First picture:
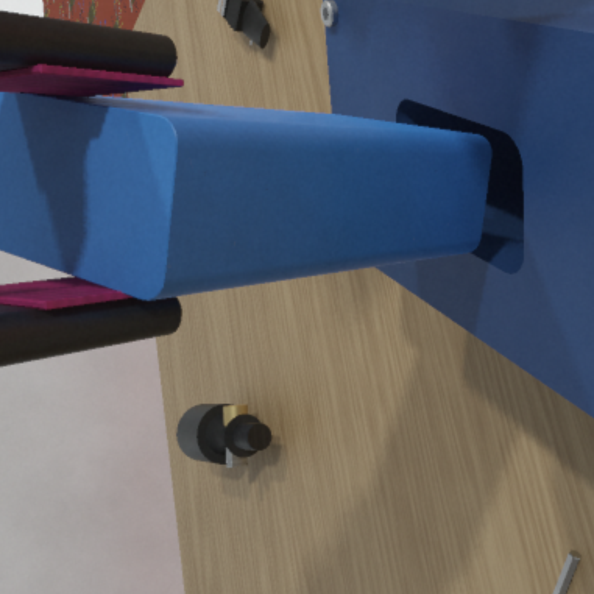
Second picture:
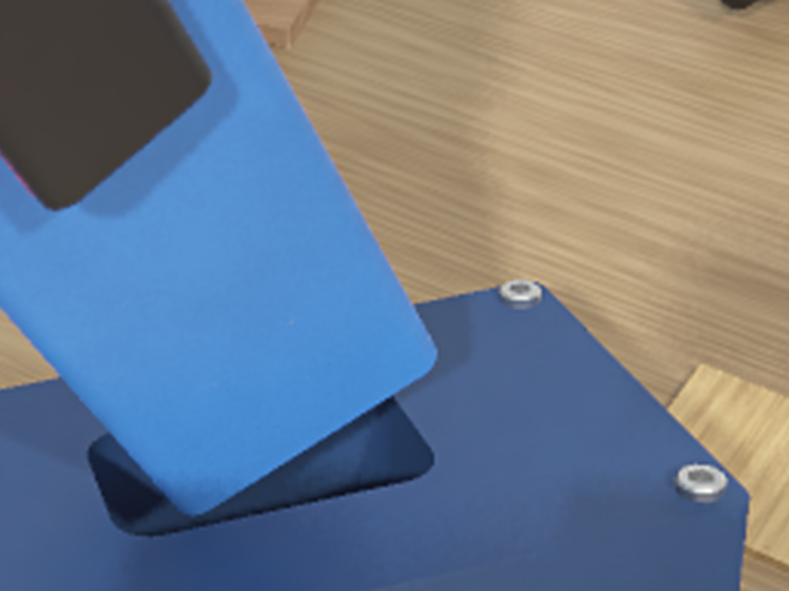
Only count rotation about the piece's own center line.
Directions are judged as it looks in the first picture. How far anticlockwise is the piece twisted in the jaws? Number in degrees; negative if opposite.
-10

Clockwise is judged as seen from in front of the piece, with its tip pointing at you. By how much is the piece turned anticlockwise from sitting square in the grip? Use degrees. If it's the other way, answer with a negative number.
10
